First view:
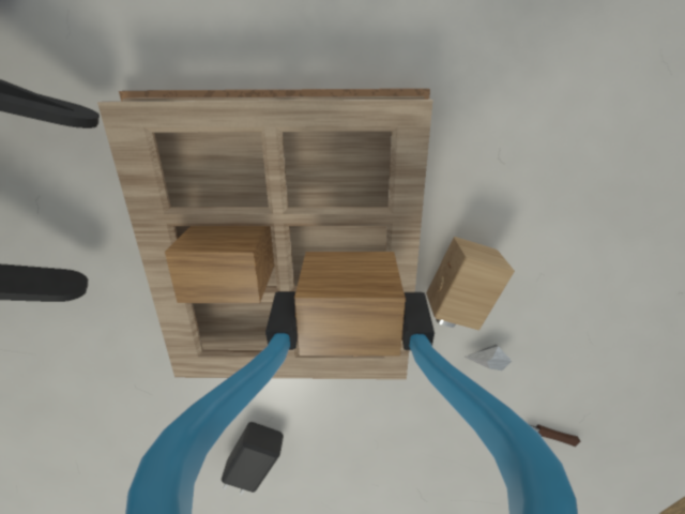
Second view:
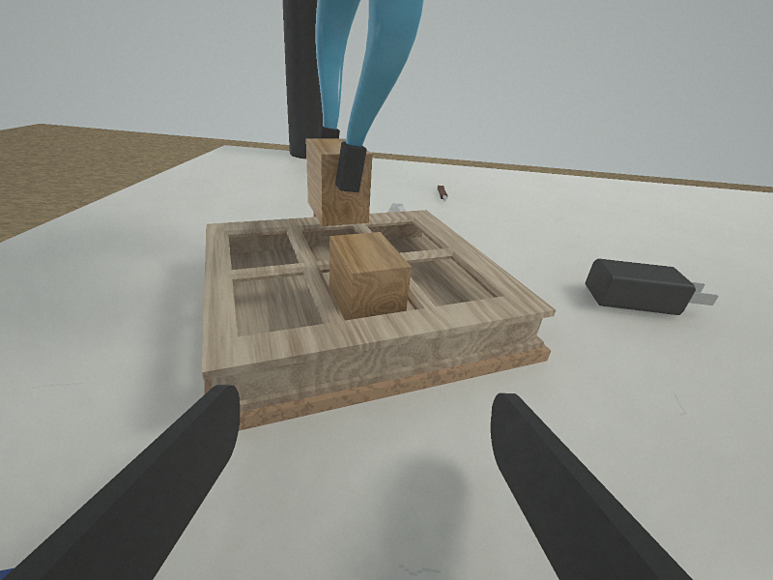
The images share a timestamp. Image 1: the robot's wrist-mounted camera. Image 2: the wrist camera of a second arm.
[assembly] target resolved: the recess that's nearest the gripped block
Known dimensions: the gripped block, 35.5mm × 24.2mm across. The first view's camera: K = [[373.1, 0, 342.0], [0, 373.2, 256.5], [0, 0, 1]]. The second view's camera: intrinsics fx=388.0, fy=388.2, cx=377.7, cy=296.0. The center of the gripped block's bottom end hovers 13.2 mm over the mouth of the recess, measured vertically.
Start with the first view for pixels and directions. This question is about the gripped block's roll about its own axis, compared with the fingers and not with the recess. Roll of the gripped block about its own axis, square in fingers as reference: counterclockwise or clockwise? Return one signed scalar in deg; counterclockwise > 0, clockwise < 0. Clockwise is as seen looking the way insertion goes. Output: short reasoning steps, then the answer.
Across its leading end, its midline runs from (307, 277) to (392, 277)
Square in the fingers, that would run from (307, 277) to (392, 277)
So it's rolled about 0°
Answer: 0
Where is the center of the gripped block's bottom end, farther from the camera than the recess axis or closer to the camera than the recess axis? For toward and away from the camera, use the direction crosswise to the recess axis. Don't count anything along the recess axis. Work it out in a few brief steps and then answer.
The first view: leading end at (349, 277), recess at (338, 259)
The second view: leading end at (336, 212), recess at (336, 239)
Let g be the gap along the axis, d the offset away from the first view's camera, and s the offset to the right in the first view
s ≈ 5.2 mm
In the first view it looks 7.0 mm out along the axis: 0.46 g + 0.89 d - 0.03 s = 7.0
In the second view it looks 14.3 mm out along the axis: 0.92 g + 0.09 d + 0.39 s = 14.3
Solving: g = 13.2 mm, d = 1.2 mm
Answer: Farther
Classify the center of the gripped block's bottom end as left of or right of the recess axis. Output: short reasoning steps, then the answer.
Leading end at (349, 277), recess at (338, 259)
Gap along the axis ≈ 13.2 mm
Pushed straight in, it lands at (349, 262)
Its miss has a component of 11.6 px right
Scale that way ≈ 2.23 px/mm
Offset = 11.6 / 2.23 = 5.2 mm
Answer: Right
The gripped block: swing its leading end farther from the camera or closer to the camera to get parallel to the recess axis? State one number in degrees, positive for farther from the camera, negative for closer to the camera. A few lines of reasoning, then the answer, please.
Leading end at (349, 277)
30 mm back along its center line: (349, 321)
If it were straight, that would be at (349, 321)
The difference has a component of 0.0 px farther from the camera
At about 2.36 px/mm, that's 0.0 / 2.36 = 0.0 mm
Its tail end leans asin(0.0 / 30) = 0° that way
Answer: 0
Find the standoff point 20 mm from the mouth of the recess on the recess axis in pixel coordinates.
(336, 282)
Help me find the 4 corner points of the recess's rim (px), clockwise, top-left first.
(288, 227), (387, 227), (384, 289), (293, 289)
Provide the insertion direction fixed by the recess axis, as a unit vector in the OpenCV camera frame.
[0.02, -0.45, 0.89]
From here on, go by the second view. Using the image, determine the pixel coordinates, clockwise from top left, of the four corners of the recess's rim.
(300, 226), (353, 223), (376, 253), (316, 259)
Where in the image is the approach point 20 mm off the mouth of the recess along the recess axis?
(337, 203)
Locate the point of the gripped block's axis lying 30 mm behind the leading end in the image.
(337, 154)
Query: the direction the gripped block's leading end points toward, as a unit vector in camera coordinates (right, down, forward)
[-0.06, 0.85, 0.53]
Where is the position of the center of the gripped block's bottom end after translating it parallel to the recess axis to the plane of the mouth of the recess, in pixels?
(336, 235)
